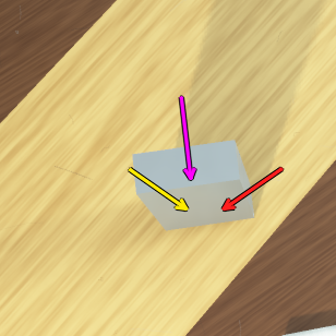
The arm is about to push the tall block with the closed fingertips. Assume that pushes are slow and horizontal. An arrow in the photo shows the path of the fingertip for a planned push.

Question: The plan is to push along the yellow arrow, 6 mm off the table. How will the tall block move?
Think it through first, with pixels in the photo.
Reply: The push goes from [130, 169] to [186, 208].
In the photo, it goes mostly right.
The center of mass is at [197, 188]. Projected to the push's height, it's at [207, 205].
The push's line passes below the center of mass.
Pushing right, below the center of mass, turns it counterclockwise.
Answer: It slides, and turns counterclockwise by about 25° (seen from above).
